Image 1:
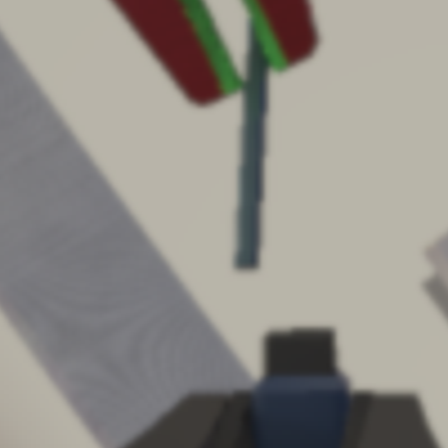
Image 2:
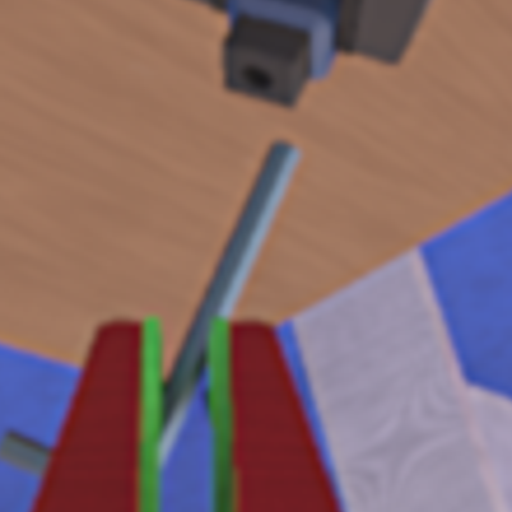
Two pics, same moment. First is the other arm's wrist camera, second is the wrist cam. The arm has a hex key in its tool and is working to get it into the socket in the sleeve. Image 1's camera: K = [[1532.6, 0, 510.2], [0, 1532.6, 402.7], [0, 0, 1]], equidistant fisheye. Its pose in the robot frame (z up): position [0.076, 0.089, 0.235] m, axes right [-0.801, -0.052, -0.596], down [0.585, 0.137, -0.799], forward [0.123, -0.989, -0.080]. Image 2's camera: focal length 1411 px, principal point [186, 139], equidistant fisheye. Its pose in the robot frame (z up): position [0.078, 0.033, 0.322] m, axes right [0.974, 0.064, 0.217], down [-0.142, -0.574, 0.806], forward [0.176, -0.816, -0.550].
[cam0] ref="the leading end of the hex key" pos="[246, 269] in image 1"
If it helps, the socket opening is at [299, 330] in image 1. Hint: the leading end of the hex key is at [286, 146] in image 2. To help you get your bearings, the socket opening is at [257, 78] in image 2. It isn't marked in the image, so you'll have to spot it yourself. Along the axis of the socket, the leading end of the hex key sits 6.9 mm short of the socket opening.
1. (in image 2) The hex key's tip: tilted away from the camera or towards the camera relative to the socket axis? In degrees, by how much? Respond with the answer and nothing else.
Towards, 17°
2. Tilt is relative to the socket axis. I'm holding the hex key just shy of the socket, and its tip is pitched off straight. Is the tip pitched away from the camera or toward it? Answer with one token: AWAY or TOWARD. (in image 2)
TOWARD
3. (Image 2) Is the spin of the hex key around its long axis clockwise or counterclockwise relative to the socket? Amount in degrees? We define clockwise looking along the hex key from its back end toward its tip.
Hard to tell from this view: probably between 46° clockwise and 12° counterclockwise. I'd look again from closer, or from another side.
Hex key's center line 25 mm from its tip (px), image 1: [257, 57]
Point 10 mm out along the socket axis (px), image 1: [296, 240]
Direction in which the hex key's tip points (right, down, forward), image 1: [-0.01, 0.99, -0.15]
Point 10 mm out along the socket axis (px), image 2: [219, 152]
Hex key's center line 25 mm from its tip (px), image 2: [180, 384]
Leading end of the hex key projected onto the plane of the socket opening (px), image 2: [311, 95]
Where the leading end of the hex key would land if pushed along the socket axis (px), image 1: [248, 332]
